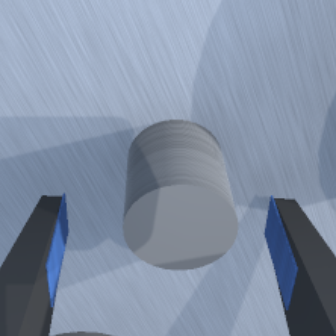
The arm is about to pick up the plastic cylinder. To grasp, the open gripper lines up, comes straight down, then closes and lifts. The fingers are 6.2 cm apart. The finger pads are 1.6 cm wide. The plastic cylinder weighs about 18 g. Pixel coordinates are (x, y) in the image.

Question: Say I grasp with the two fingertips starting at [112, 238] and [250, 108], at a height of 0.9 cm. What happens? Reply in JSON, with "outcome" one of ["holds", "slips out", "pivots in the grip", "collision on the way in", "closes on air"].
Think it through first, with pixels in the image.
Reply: Way in: clear.
The fingers overlap it by 2.0 cm from their tips.
Width at the pads: 2.8 cm
Once gripped, the pads press on it head-on.
Weight: about 18 g
Center of mass: [177, 191], 0.0 cm horizontally from the middle of where it's gripped
The pads can hold that.
Answer: {"outcome": "holds"}
